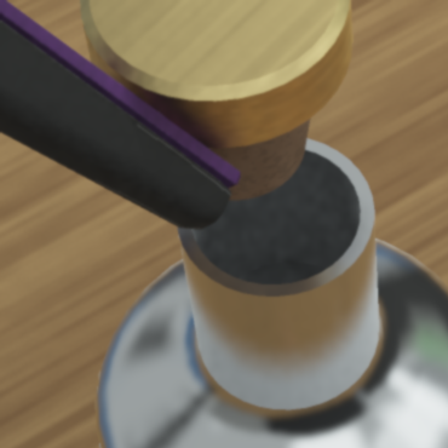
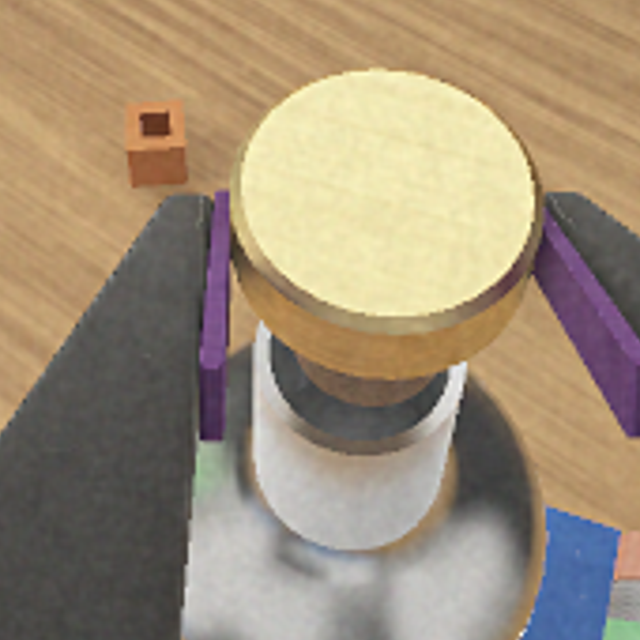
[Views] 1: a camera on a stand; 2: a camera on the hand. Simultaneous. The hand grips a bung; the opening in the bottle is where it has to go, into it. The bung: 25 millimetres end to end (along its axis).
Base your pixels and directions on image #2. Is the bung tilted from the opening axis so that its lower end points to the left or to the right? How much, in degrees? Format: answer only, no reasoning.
0°
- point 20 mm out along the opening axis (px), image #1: [263, 104]
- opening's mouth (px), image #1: [275, 213]
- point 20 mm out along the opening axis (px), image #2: [371, 252]
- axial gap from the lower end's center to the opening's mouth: 11.7 mm
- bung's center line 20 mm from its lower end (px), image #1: [219, 23]

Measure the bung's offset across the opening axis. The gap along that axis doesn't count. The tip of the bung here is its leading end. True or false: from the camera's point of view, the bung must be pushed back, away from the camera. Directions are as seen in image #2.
True

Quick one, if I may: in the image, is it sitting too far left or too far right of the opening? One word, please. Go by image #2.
right

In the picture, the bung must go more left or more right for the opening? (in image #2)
More left
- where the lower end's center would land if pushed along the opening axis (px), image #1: [243, 205]
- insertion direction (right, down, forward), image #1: [-0.04, 0.54, 0.84]
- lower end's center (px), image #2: [369, 332]
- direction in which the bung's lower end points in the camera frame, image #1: [-0.04, 0.54, 0.84]
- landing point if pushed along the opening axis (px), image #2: [362, 387]
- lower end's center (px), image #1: [235, 143]
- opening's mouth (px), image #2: [359, 352]
